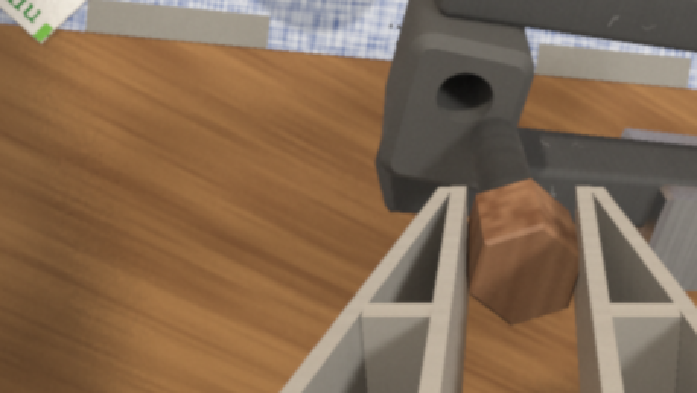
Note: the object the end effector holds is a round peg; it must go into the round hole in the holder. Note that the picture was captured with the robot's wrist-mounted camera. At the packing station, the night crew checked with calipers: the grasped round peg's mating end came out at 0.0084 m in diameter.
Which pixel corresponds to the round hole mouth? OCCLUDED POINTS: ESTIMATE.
(464, 98)
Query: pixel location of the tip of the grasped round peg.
(494, 139)
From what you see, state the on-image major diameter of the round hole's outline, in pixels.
57
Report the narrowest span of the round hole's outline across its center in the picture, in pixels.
50
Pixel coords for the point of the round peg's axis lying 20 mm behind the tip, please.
(509, 203)
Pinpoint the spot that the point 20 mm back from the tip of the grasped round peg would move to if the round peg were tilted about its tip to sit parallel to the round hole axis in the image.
(504, 211)
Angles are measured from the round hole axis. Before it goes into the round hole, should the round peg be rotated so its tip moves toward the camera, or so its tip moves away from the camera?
It should be rotated so its tip moves toward the camera.
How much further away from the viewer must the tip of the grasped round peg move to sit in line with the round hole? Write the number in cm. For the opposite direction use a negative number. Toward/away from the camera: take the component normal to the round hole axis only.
-0.80
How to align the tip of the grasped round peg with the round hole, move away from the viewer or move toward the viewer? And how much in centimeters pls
0.80 cm toward
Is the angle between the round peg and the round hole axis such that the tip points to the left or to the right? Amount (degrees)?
3 degrees left
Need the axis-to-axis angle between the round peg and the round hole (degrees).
4
